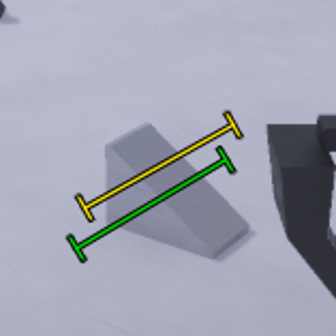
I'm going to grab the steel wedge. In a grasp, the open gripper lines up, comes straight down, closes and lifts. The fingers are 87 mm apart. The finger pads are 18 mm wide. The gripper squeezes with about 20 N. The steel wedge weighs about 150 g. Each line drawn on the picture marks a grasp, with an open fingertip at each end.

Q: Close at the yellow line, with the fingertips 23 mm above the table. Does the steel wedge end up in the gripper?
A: Yes
